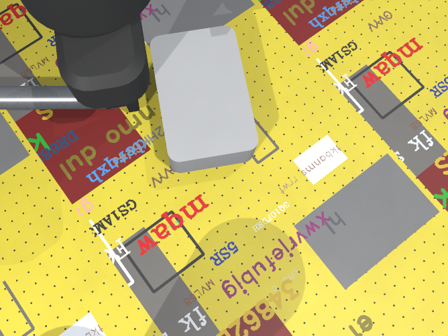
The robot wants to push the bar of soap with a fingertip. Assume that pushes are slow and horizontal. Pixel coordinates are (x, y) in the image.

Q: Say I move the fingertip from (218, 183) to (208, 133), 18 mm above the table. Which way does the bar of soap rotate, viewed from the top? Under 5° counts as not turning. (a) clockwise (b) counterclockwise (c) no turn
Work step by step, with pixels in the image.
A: In the image, it goes mostly up.
The center of mass is at (202, 99).
The push's line passes through the center of mass.
Pushing up, through the center of mass, slides it with almost no turn.
Answer: c
